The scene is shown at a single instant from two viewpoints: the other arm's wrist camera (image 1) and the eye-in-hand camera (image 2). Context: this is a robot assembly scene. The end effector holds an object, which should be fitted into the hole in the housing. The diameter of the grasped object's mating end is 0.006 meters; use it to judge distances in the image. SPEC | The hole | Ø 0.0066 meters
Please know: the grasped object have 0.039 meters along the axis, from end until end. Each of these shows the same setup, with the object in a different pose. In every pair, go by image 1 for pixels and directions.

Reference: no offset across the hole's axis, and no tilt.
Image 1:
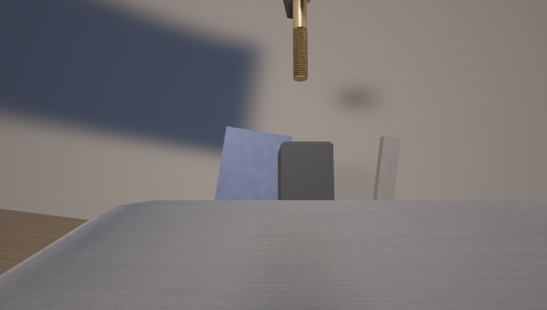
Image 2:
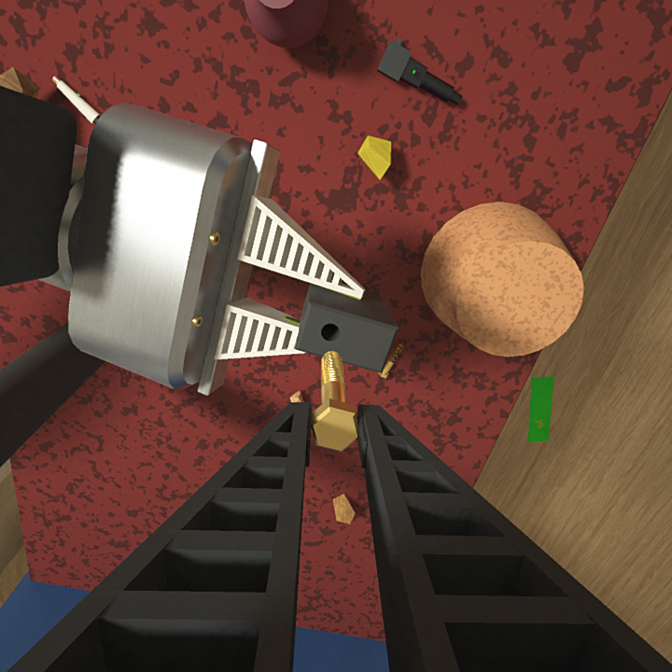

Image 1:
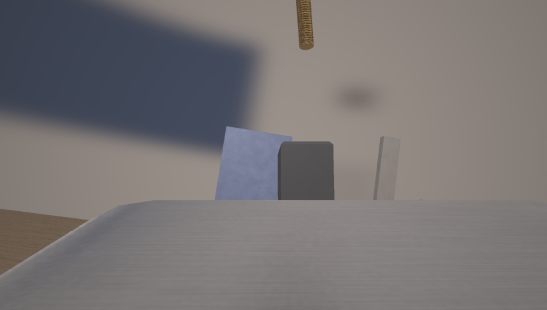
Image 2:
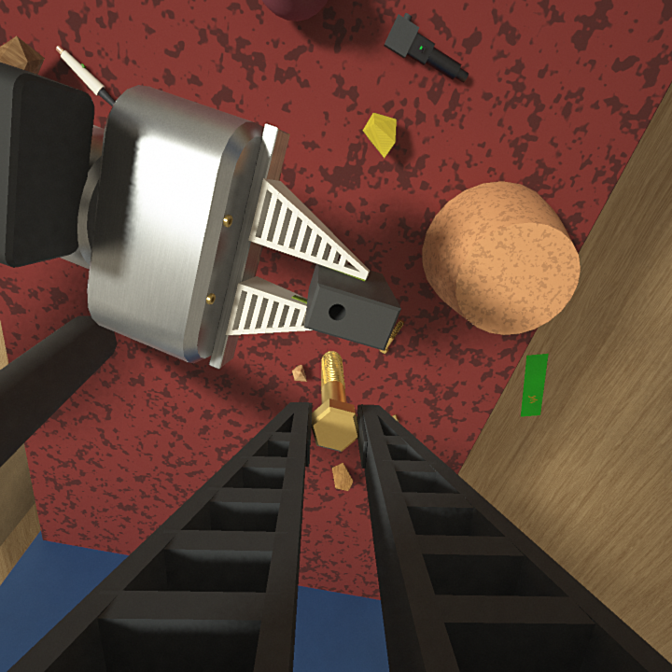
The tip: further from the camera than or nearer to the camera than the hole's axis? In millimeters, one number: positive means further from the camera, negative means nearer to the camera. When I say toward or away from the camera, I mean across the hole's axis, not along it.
-2
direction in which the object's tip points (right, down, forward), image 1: [0.06, 0.99, -0.09]
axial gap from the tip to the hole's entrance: 39 mm

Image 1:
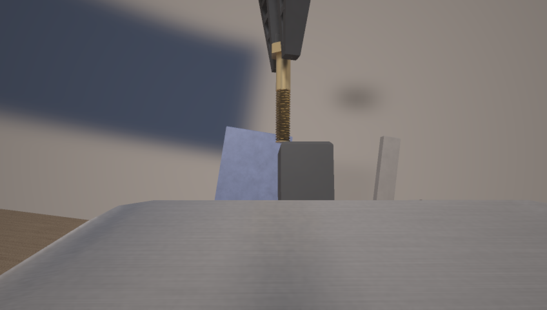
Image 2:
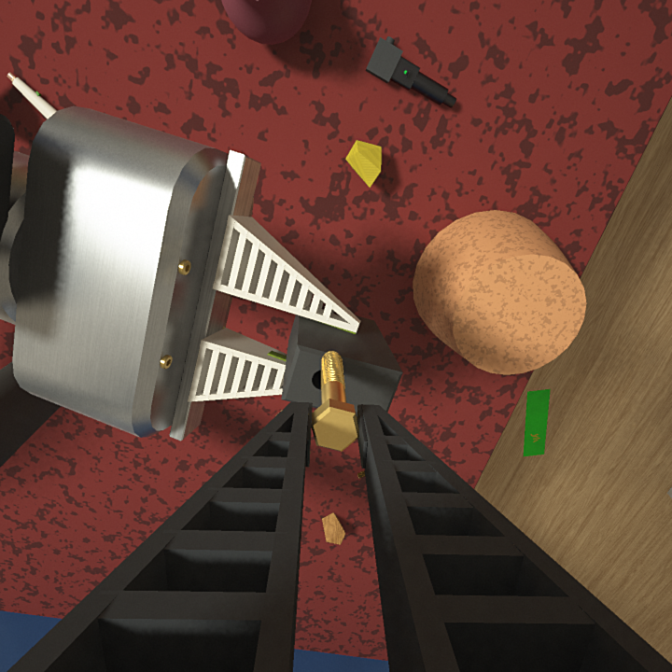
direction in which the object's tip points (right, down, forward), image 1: [-0.01, 1.00, -0.07]
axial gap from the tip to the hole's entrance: 1 mm
